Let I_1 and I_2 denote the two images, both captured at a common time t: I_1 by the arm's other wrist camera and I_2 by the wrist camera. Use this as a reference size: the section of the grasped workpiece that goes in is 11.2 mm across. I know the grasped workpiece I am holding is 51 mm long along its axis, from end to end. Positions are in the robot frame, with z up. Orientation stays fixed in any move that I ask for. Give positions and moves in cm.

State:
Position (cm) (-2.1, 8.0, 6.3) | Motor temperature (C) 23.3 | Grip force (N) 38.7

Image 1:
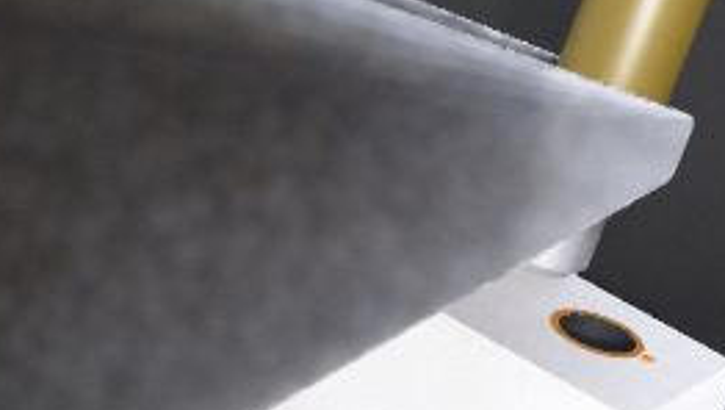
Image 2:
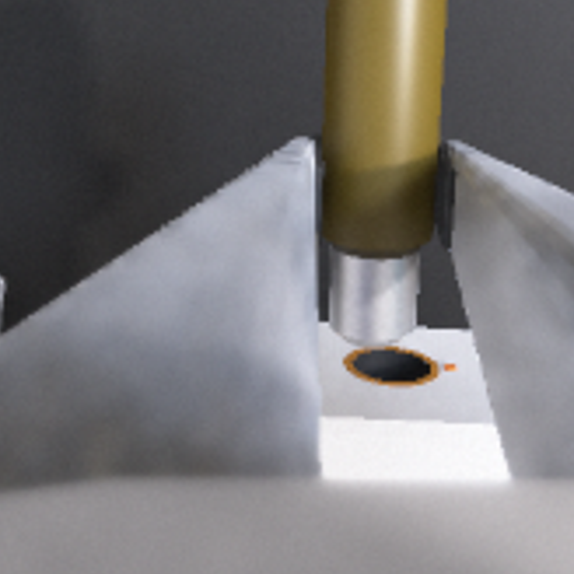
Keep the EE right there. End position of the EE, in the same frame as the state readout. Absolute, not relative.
(-2.1, 8.0, 6.3)
